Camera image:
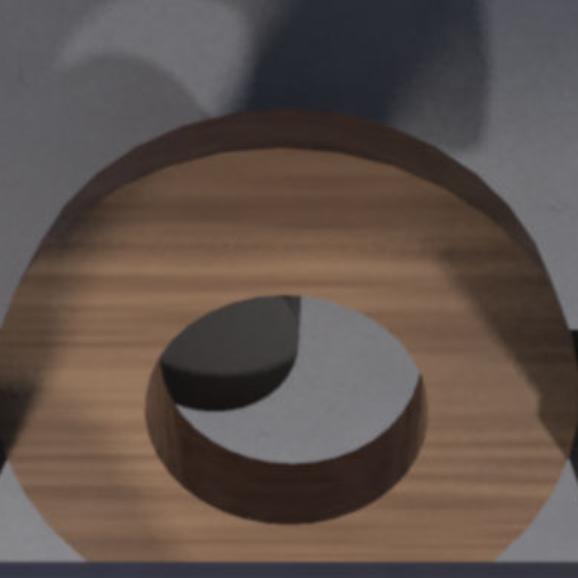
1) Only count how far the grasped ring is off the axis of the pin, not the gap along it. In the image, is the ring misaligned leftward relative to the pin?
No

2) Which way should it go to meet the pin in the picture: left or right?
Left

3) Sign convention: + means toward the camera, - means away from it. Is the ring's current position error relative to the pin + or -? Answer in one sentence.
The error is +.

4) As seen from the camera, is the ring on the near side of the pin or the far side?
near
